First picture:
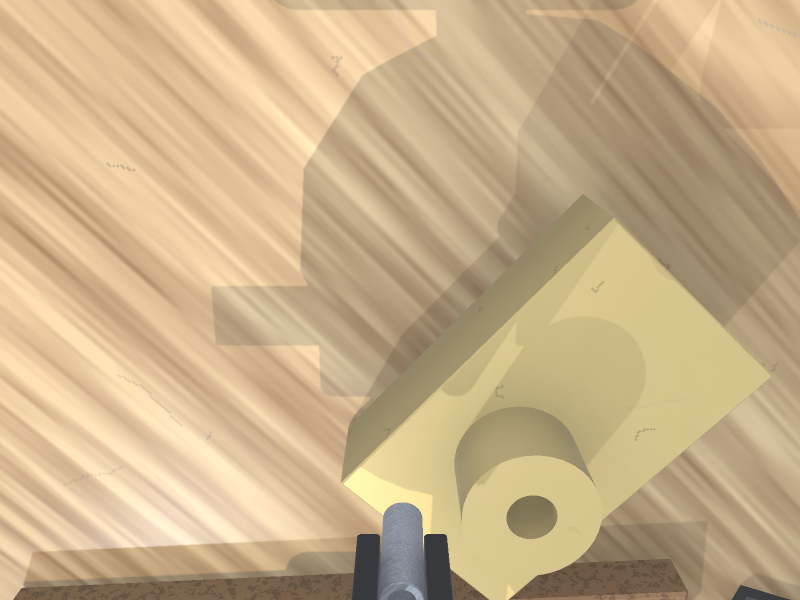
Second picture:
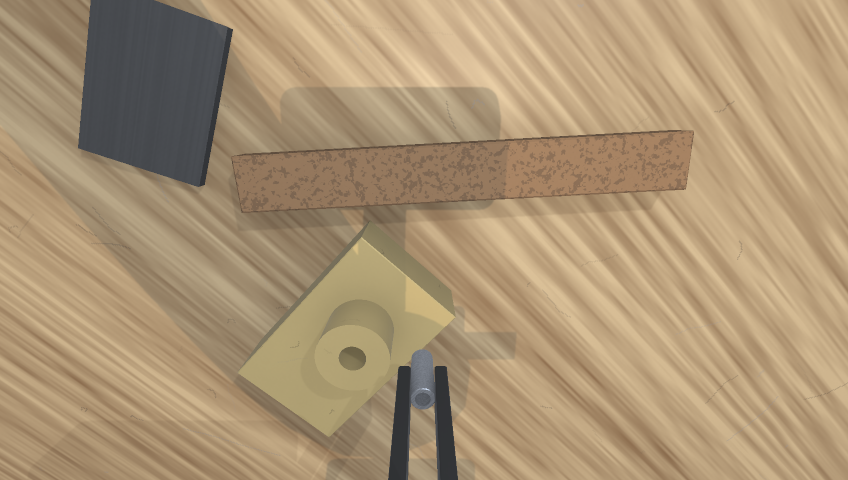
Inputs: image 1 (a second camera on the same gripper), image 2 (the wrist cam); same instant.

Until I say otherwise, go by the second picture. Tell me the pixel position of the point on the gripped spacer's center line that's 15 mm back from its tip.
(422, 392)

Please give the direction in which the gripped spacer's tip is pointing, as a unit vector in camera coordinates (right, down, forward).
[-0.01, -0.27, 0.96]

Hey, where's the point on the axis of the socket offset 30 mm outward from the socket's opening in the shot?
(328, 441)

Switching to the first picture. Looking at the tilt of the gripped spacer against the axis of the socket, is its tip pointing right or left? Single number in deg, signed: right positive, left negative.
1

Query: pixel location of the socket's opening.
(531, 517)

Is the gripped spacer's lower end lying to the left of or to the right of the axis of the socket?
Left

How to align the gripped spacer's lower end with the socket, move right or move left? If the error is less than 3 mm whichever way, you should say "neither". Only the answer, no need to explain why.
Right

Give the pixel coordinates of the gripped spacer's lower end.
(402, 519)

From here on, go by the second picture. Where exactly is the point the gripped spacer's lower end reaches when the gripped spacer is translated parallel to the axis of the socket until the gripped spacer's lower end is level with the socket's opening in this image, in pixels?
(422, 358)

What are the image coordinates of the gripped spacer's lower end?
(422, 358)

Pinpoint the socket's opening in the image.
(352, 358)

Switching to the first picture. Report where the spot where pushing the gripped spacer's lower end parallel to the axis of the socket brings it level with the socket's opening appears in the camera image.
(402, 518)
